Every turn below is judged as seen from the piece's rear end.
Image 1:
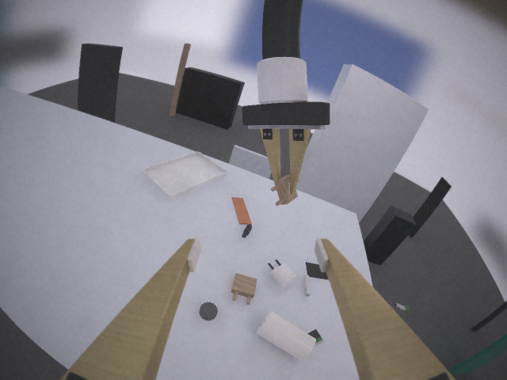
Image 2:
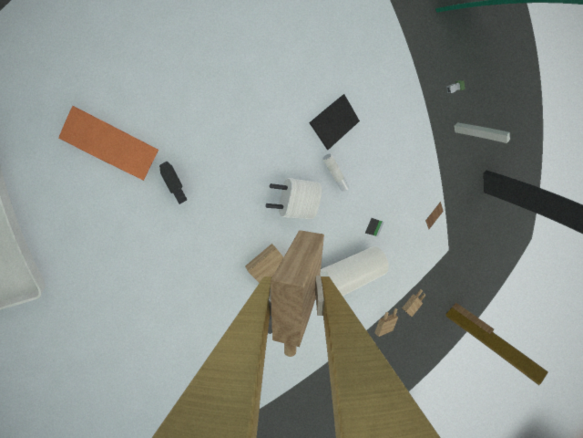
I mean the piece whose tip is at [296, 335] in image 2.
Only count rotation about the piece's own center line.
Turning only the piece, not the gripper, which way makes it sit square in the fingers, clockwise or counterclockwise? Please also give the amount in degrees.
Counterclockwise, 15°
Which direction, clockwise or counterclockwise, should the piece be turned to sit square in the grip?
Counterclockwise
